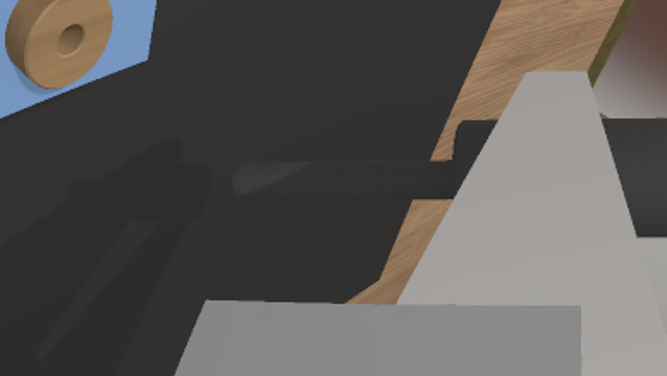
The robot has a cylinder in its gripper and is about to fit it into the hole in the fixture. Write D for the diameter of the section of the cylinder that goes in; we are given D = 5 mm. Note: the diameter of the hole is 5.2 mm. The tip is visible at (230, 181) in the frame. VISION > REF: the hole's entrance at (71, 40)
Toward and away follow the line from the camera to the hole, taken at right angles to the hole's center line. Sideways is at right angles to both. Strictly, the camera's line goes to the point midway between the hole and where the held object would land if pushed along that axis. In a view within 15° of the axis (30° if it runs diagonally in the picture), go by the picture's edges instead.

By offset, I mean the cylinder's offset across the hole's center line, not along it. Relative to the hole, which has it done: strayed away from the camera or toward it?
away
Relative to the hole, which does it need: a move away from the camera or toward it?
toward
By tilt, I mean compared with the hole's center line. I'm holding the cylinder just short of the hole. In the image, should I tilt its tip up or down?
Up
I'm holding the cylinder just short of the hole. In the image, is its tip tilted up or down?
Down
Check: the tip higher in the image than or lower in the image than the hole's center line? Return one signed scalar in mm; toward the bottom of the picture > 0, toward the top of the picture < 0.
0.9
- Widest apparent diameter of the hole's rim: 34 px
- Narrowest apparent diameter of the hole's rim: 22 px
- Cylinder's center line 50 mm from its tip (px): (606, 178)
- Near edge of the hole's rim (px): (62, 33)
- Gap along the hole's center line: 37.7 mm
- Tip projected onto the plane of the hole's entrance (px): (70, 48)
